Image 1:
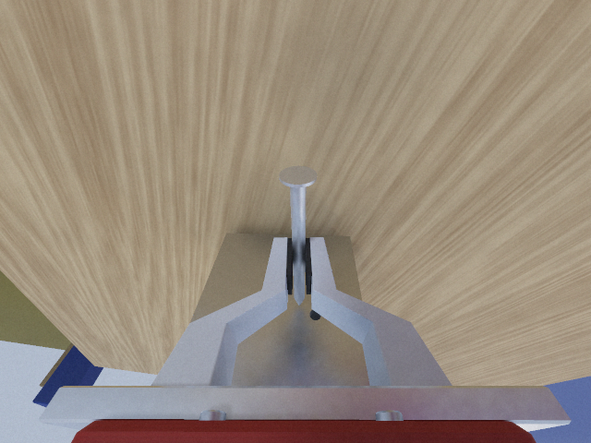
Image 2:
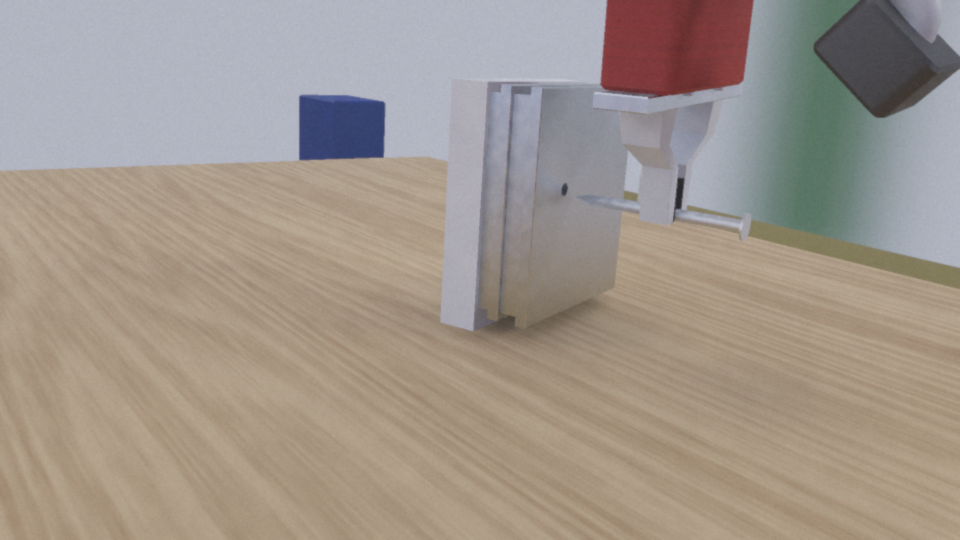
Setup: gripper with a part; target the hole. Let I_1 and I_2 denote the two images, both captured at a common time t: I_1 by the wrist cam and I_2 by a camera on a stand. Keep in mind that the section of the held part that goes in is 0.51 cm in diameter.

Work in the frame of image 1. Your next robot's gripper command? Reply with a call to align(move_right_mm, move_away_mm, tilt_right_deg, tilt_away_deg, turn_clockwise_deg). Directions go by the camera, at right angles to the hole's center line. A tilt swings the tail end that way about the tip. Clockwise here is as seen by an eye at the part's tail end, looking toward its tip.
align(8.4, -3.7, 0, -1, 0)
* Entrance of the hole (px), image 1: [315, 314]
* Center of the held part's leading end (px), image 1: [299, 304]
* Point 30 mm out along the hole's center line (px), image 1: [318, 281]
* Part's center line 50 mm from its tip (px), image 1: [298, 237]
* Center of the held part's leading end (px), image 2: [576, 196]
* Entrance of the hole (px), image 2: [564, 189]
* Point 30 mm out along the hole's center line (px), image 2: [627, 199]
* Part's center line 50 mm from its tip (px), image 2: [683, 216]
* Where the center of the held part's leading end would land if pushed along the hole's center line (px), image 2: [572, 196]
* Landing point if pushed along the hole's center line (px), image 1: [299, 306]
